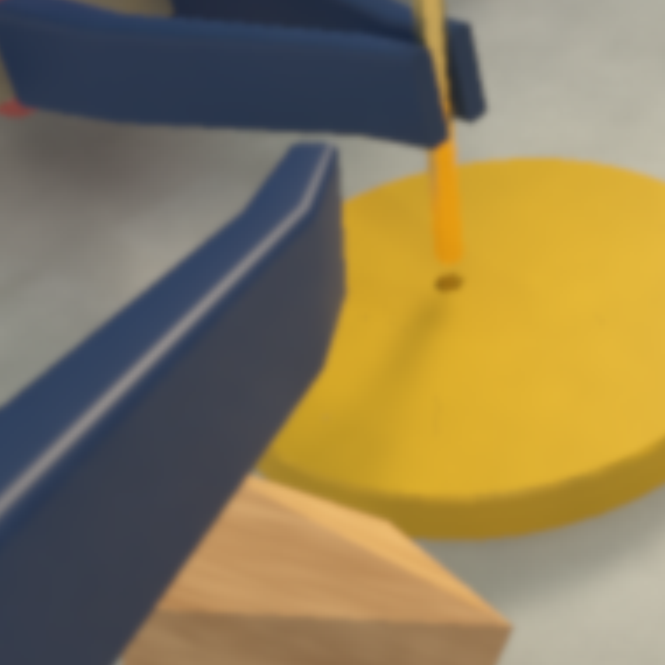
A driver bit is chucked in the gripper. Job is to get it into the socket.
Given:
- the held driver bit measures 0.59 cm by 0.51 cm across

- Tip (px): (449, 257)
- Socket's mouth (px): (449, 282)
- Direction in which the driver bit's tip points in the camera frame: [0.03, 0.81, 0.58]
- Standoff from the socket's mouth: 5.3 mm
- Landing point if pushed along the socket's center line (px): (453, 278)

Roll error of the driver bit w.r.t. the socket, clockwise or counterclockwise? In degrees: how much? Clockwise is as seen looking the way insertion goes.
Unclear from this view: probably between 33 deg clockwise and 16 deg counterclockwise. A closer look or another angle would help.

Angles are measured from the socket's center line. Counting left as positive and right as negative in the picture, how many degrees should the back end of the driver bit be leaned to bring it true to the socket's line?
4°

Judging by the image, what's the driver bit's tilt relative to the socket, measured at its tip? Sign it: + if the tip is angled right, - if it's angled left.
-4°

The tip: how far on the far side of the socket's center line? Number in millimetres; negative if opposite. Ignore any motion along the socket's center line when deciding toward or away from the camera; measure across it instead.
1.2
